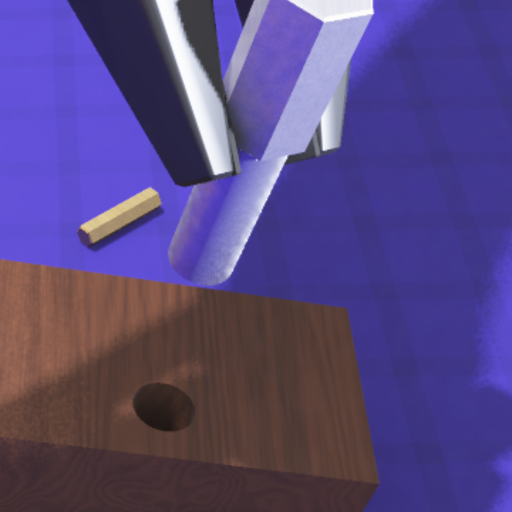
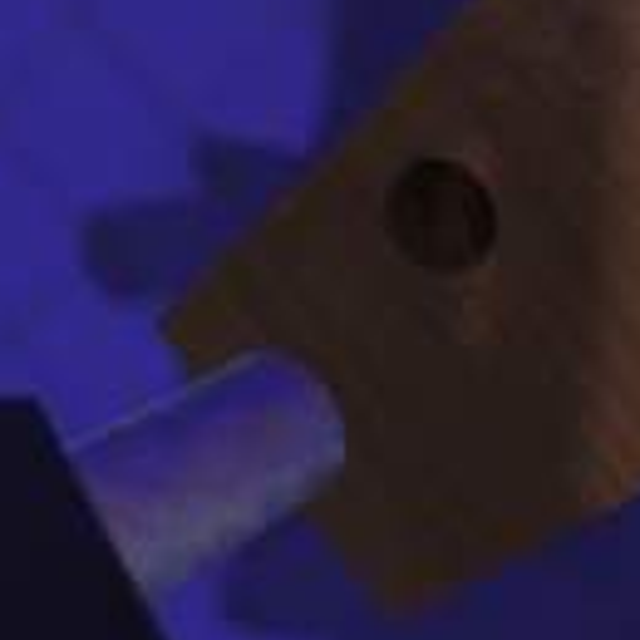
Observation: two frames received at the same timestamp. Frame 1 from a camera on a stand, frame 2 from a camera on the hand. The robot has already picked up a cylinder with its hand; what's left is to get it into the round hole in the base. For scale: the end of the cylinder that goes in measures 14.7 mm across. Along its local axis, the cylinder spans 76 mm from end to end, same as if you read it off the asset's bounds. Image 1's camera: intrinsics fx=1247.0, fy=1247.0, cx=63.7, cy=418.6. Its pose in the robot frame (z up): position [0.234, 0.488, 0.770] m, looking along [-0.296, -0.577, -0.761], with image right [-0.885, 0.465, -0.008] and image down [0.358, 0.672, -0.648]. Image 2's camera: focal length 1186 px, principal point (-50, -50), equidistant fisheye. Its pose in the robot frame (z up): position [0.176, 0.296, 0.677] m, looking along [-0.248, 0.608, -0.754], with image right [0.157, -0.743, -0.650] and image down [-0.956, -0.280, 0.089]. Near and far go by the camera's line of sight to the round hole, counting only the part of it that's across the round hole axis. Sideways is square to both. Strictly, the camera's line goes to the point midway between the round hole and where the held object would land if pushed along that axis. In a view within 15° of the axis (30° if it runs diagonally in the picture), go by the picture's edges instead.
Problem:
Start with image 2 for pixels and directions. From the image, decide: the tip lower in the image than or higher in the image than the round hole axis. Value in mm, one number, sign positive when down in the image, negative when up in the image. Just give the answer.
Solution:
+5.2
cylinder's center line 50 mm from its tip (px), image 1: (273, 93)
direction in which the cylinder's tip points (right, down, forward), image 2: [0.81, -0.13, 0.58]
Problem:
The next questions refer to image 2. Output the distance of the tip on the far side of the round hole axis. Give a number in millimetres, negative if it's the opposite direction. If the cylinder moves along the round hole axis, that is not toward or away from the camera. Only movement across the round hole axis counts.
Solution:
-1.9
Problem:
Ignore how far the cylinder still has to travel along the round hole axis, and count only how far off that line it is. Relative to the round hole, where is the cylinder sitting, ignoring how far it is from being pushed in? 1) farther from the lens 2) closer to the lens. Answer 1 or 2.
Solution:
2
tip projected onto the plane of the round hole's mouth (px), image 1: (154, 390)
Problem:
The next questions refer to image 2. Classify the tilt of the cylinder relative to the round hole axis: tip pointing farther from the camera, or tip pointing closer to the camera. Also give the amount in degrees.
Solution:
closer, 0.8 deg
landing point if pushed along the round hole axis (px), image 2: (477, 238)
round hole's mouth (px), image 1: (164, 406)
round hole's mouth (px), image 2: (439, 216)
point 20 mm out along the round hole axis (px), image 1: (184, 350)
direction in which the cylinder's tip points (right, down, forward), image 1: [-0.19, 0.53, 0.83]
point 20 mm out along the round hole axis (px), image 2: (361, 288)
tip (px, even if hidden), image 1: (198, 263)
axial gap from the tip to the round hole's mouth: 42.1 mm
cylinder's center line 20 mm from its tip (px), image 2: (139, 507)
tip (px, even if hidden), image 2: (292, 416)
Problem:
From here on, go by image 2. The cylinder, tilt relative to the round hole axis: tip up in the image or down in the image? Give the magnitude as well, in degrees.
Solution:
down, 7.7 deg
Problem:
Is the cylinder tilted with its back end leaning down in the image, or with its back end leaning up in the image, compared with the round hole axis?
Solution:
up
